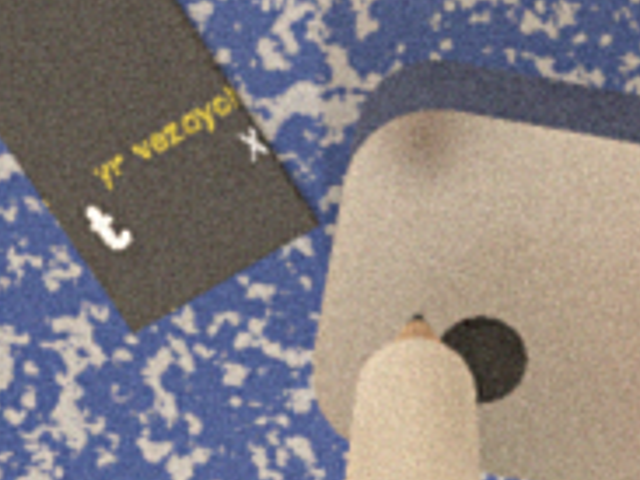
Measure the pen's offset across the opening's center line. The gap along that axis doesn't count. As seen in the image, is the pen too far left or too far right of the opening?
Too far left
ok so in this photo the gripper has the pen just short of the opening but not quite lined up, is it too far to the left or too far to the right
too far to the left
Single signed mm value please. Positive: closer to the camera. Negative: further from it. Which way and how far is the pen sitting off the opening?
16.7
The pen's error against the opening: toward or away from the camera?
Toward
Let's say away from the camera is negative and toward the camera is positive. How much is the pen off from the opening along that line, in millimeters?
+16.7 mm
